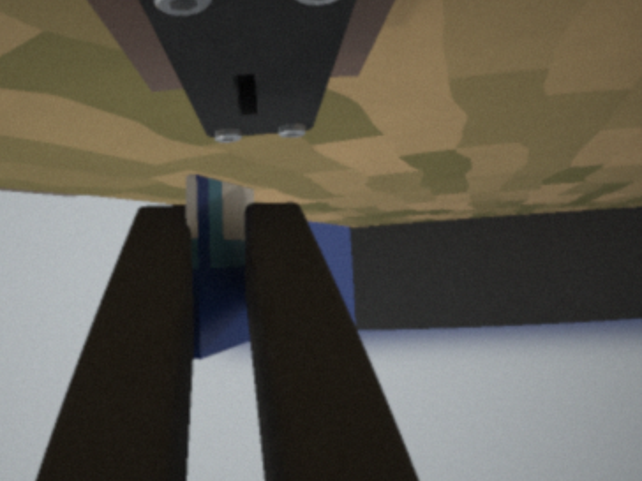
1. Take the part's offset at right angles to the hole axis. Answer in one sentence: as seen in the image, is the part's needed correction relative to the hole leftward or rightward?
Its needed correction is rightward.

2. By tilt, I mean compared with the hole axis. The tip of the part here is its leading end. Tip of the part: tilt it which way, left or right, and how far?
2.5° to the left

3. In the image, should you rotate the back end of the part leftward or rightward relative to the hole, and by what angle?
Rightward, 2.5°

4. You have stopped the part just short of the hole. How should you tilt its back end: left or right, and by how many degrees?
Right, 2.5°
